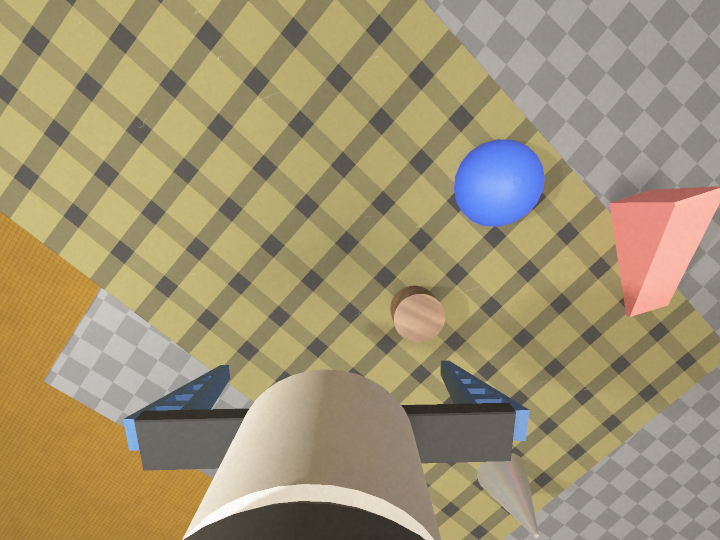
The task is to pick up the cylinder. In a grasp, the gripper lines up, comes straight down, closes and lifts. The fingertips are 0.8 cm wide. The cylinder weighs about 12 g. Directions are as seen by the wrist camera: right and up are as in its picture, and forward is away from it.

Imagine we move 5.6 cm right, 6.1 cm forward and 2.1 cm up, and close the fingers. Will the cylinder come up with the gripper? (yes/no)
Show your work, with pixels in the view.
Open fingertips: (346, 312) and (497, 310)
Their height above the table: 1.1 cm
Way in: clear.
The fingers overlap it by 1.0 cm from their tips.
Width at the pads: 3.4 cm
Once gripped, the pads press on it head-on.
Weight: about 12 g
Center of mass: (416, 313), 0.1 cm horizontally from the middle of where it's gripped
The pads can hold that.
Answer: yes

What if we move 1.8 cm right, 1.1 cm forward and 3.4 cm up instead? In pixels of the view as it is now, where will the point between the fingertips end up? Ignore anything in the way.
(370, 300)

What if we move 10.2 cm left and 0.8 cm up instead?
(133, 354)

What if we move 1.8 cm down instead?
(335, 404)

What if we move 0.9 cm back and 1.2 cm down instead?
(334, 400)
